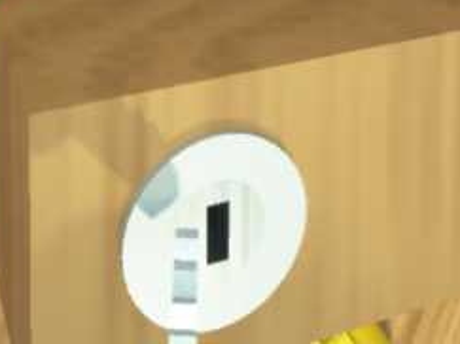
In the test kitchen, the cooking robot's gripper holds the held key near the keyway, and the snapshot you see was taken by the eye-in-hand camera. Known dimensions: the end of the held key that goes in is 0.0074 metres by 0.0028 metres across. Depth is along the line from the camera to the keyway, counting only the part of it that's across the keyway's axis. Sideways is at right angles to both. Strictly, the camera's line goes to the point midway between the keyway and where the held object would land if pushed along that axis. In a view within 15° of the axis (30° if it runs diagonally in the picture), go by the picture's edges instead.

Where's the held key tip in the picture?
(187, 234)
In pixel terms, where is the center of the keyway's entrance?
(217, 232)
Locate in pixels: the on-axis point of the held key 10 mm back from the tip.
(183, 320)
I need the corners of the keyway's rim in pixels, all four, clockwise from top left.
(206, 205), (229, 200), (229, 259), (206, 265)
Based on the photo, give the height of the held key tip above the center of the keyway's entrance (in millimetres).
3.3 mm
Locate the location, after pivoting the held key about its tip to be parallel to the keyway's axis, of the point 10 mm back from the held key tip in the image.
(219, 292)
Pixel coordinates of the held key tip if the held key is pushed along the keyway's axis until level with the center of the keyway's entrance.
(177, 217)
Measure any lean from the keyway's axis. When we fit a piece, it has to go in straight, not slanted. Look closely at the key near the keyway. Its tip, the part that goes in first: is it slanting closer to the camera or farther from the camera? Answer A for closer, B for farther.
A
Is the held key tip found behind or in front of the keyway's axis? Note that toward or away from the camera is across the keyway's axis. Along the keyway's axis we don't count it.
In front
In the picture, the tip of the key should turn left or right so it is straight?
left
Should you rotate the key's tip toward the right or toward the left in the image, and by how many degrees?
Toward the left, 28°
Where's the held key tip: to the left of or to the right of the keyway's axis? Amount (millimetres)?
Left, 3.2 mm
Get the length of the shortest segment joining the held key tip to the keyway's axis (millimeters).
6.3 mm
